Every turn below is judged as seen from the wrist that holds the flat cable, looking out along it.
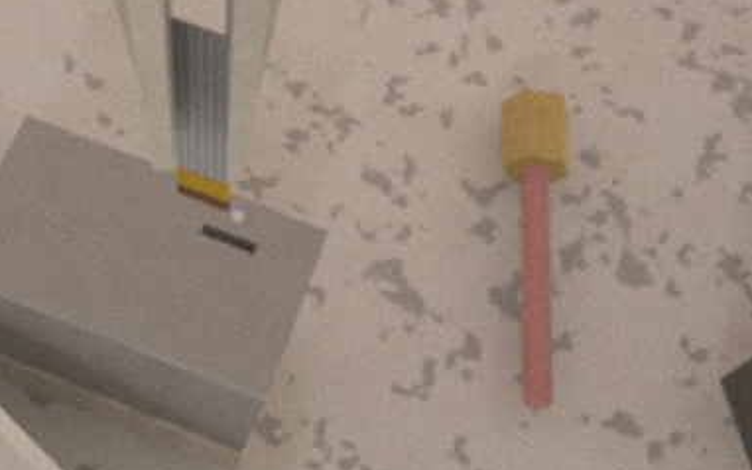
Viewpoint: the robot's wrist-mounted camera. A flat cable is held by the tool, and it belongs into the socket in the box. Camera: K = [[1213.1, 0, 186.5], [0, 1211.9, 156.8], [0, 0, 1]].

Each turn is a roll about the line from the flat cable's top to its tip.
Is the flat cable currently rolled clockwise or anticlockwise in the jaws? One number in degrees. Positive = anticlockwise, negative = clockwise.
-23

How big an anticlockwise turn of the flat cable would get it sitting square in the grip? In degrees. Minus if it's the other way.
23
